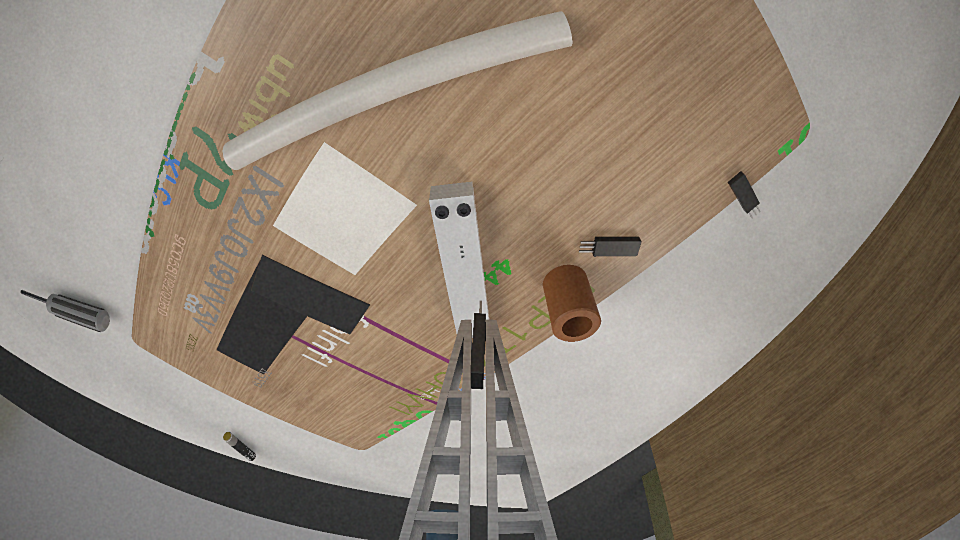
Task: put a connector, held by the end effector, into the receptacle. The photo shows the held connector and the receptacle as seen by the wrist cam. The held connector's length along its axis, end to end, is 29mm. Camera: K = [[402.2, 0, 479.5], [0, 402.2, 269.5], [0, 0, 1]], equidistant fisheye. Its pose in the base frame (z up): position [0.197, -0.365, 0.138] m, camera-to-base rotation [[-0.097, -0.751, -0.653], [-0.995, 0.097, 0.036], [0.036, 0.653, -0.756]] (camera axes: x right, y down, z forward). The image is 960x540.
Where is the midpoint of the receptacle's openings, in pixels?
[462, 251]

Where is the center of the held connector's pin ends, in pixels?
[480, 306]

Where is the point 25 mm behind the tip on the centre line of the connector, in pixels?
[477, 370]

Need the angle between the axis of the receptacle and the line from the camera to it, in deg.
38°

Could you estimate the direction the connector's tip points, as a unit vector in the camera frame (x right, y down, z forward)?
[0.04, -0.65, 0.76]

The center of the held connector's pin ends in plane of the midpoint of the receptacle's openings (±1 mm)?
no

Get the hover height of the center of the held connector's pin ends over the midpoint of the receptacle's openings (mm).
38 mm

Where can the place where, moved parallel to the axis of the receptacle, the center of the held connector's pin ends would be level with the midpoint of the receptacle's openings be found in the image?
[477, 237]

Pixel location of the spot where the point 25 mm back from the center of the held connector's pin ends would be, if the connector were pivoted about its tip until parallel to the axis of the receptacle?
[484, 370]

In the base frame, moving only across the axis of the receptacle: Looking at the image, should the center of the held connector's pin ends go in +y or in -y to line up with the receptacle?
+y

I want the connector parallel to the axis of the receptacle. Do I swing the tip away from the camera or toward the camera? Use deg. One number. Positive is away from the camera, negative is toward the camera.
0

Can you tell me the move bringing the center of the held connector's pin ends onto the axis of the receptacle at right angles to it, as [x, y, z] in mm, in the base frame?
[-6.3, 6.8, 0.0]

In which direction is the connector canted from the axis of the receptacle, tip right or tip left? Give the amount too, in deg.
right, 4°

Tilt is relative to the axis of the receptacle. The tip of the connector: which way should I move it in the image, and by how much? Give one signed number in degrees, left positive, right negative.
4°

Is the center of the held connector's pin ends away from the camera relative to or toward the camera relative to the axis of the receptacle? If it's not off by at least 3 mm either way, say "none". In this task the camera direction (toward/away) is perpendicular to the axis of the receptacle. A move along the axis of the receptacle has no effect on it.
toward

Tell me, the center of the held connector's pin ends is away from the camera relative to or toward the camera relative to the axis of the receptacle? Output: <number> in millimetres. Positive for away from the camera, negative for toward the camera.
-7

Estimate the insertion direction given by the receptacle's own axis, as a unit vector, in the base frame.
[0.00, 0.00, -1.00]

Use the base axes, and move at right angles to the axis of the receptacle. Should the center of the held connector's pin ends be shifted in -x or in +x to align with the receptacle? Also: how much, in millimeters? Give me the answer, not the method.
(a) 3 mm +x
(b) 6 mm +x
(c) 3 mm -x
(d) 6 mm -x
d

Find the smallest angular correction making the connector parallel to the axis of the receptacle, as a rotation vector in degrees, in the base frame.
[4, -1, 0]

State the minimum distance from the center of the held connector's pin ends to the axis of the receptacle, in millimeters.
9 mm
